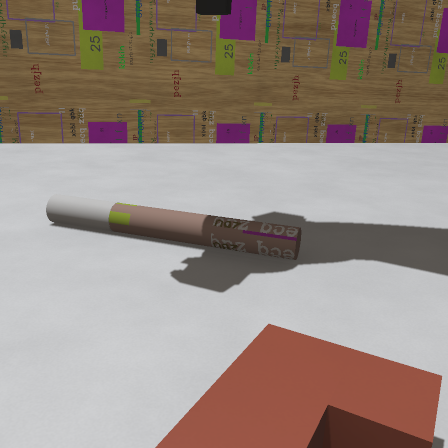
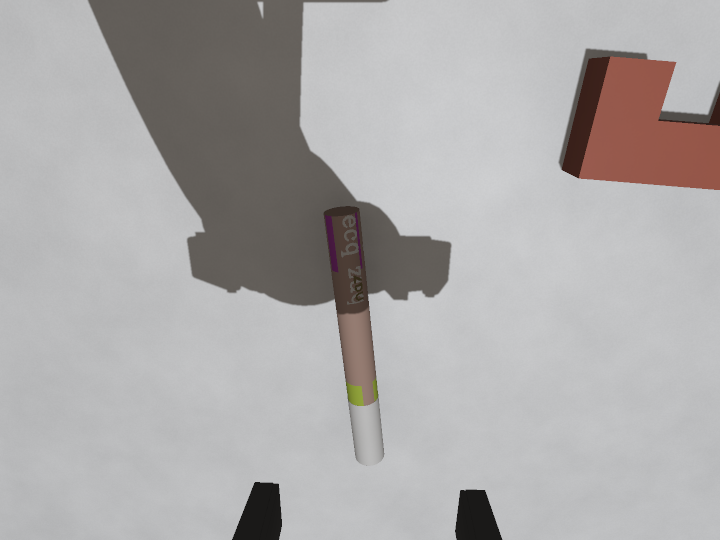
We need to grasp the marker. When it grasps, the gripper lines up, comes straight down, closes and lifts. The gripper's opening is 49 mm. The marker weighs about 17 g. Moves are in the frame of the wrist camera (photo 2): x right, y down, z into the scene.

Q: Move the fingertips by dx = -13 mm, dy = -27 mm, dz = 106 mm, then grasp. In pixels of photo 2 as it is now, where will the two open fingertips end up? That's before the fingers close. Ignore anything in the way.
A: [290, 344] and [386, 347]

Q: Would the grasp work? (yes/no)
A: yes

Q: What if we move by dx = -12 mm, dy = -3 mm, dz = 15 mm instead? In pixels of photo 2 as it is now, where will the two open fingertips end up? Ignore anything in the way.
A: [250, 471] and [408, 477]
